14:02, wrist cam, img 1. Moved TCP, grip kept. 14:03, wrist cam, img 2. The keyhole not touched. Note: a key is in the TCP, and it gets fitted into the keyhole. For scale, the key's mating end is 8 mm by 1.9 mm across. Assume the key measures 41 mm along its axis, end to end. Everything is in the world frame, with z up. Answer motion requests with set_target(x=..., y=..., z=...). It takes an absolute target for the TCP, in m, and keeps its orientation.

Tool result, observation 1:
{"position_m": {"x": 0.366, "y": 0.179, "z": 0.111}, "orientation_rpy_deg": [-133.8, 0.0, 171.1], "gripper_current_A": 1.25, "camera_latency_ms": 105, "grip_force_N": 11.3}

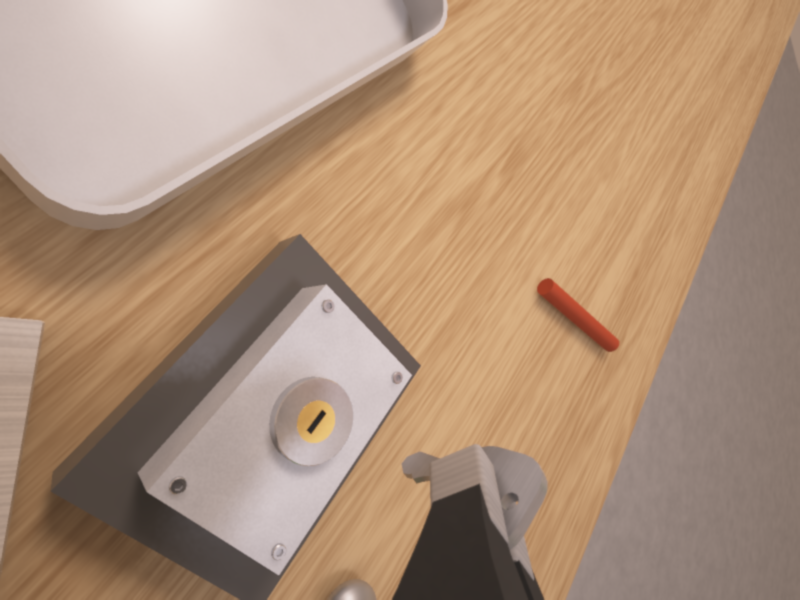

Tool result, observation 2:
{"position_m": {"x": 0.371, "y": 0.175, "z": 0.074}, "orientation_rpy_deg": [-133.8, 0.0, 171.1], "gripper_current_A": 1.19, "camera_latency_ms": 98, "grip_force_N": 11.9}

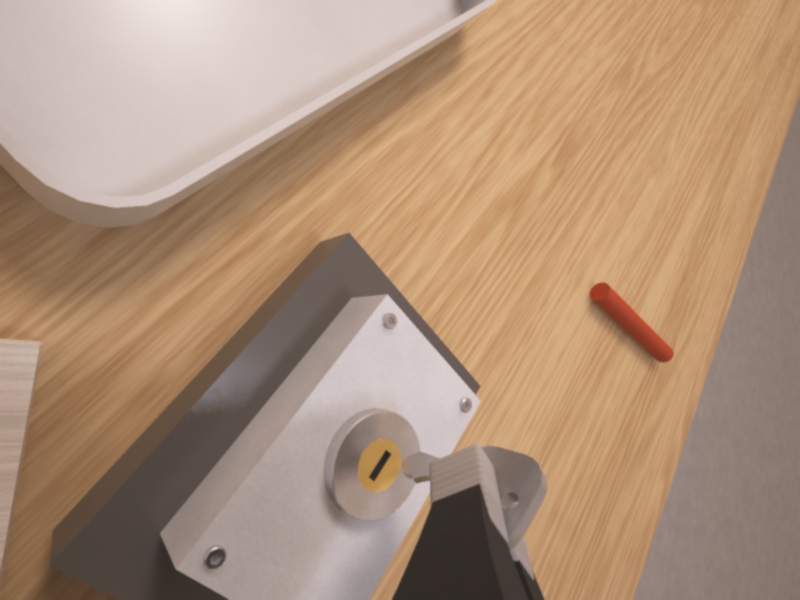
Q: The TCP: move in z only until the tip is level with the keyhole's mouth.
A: set_target(x=0.371, y=0.175, z=0.070)
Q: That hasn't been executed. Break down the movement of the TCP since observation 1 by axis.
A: {"x": 0.005, "y": -0.004, "z": -0.037}
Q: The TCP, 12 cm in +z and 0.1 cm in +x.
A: set_target(x=0.372, y=0.175, z=0.194)
